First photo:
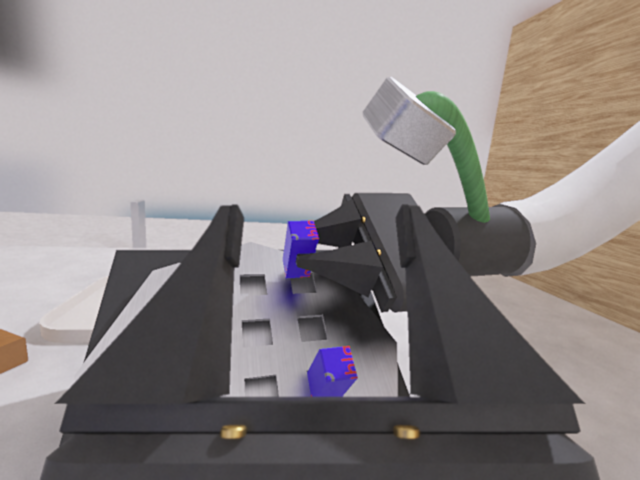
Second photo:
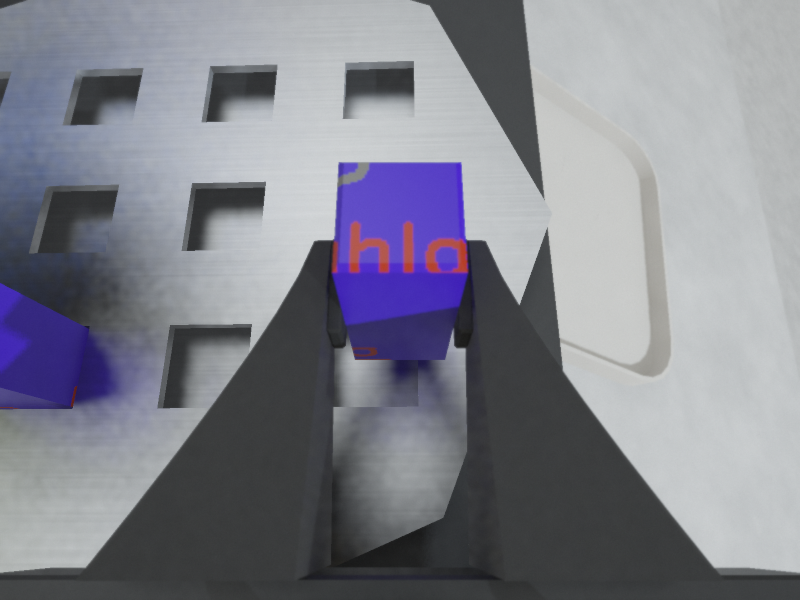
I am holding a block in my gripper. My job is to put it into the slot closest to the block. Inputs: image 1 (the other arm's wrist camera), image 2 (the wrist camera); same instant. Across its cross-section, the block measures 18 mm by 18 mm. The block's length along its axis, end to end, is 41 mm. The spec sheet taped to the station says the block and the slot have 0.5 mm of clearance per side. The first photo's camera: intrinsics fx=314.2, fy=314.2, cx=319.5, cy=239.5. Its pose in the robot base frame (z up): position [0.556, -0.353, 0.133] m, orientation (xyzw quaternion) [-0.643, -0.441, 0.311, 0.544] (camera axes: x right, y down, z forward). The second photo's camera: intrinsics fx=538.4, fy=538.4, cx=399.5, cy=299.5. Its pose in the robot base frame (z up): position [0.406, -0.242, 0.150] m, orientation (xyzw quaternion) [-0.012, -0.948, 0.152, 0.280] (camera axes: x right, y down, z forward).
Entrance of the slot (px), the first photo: (303, 282)
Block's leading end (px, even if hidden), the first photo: (295, 268)
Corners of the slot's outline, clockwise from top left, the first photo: (289, 273), (312, 272), (317, 292), (292, 293)
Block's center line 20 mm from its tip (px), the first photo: (299, 250)
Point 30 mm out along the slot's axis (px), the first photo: (311, 257)
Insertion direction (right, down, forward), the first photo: [-0.23, 0.68, 0.69]
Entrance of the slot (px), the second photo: (374, 363)
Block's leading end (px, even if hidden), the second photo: (399, 319)
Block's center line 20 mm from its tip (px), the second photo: (399, 278)
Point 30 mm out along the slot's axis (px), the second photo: (361, 321)
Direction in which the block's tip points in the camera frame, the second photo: [0.00, 0.40, 0.92]
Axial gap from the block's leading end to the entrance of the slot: 9.9 mm
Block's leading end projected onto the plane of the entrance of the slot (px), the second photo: (401, 333)
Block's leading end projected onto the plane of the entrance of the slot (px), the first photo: (293, 276)
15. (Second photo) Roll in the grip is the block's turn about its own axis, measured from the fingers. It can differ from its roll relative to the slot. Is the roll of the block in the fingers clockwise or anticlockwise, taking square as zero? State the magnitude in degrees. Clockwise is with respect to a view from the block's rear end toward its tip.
0 deg
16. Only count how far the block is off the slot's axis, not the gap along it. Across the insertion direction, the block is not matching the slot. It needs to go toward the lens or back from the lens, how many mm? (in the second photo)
Toward the lens, 5.5 mm.
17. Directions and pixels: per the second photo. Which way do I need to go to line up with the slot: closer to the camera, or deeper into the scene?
Closer to the camera.
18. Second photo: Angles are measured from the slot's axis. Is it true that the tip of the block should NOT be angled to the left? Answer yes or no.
yes
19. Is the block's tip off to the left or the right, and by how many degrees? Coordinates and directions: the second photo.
The left, 3°
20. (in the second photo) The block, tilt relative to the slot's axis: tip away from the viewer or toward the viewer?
Toward
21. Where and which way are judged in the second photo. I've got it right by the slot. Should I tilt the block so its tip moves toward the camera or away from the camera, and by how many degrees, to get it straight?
Tip away from the camera, 3°
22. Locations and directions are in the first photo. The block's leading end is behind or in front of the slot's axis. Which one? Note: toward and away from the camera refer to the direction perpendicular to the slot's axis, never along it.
Behind
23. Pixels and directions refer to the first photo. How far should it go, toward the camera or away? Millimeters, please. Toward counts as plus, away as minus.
+2.7 mm
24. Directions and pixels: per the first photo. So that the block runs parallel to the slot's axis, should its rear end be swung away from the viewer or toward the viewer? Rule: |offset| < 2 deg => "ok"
ok
